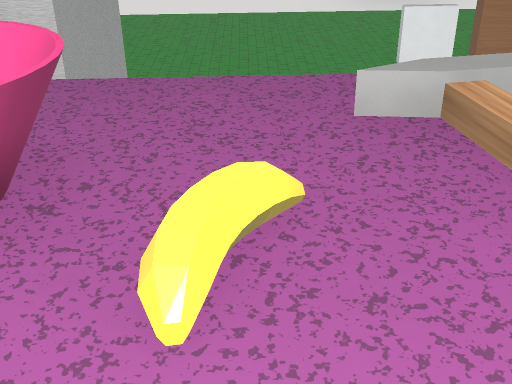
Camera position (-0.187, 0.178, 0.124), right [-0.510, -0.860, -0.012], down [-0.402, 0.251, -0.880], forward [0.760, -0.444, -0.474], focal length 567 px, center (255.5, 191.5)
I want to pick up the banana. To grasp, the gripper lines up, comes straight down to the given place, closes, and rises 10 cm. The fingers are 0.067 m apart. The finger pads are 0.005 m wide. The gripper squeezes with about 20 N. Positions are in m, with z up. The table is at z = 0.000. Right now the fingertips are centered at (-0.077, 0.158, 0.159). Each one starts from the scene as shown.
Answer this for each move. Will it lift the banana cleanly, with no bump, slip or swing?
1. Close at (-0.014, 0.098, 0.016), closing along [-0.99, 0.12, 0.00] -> No
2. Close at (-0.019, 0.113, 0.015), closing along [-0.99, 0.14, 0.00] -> No
